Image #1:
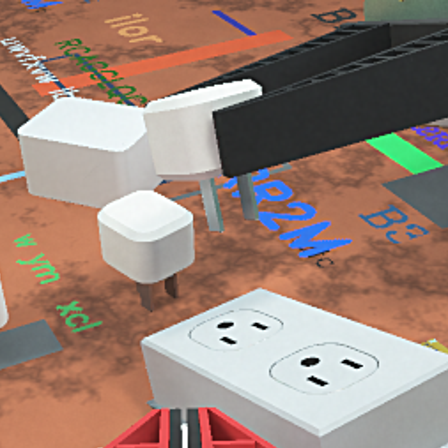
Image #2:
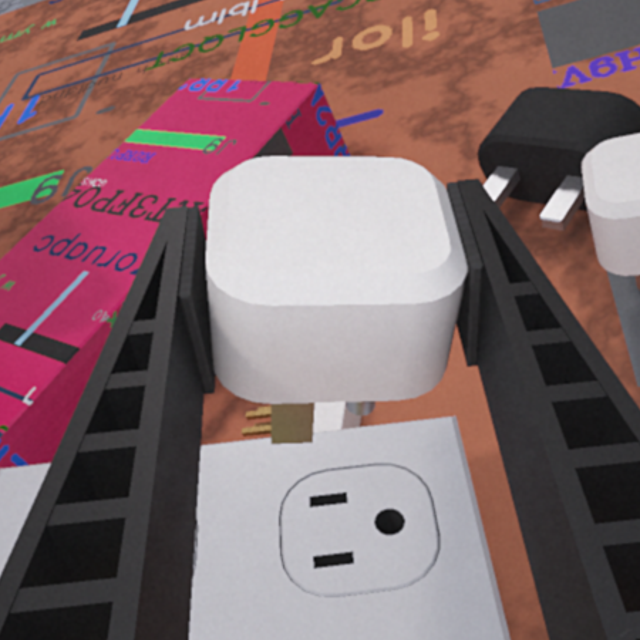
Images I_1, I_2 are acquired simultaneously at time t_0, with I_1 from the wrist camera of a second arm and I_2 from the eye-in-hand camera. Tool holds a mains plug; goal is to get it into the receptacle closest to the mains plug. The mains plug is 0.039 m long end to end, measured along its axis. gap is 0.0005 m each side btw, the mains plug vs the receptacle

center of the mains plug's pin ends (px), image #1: (225,225)
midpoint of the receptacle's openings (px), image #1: (235,329)
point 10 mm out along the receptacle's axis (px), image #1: (230,301)
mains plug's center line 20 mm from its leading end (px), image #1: (212,158)
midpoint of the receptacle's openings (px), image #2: (358,525)
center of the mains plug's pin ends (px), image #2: (323,406)
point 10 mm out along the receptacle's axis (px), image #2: (355,493)
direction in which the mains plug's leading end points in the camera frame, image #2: [-0.07, 0.75, 0.66]
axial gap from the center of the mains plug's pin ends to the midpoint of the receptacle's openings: 35.9 mm
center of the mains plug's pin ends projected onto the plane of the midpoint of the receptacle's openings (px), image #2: (338,533)
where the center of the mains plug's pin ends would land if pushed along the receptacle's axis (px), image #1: (244,330)
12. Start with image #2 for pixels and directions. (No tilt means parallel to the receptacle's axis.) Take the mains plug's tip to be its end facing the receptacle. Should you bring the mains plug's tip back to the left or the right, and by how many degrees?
The right, 7°
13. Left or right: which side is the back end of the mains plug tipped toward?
Right
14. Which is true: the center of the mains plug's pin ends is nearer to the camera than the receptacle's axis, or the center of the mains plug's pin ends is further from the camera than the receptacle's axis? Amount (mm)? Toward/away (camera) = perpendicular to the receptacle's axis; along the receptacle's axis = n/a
1.2 mm nearer
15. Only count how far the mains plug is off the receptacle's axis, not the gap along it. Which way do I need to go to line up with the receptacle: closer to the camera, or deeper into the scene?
Deeper into the scene.
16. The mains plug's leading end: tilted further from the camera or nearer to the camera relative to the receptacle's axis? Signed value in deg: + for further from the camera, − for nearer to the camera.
+3
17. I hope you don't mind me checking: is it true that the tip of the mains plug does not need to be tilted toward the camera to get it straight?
No
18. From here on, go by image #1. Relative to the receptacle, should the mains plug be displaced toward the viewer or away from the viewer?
Away from the viewer
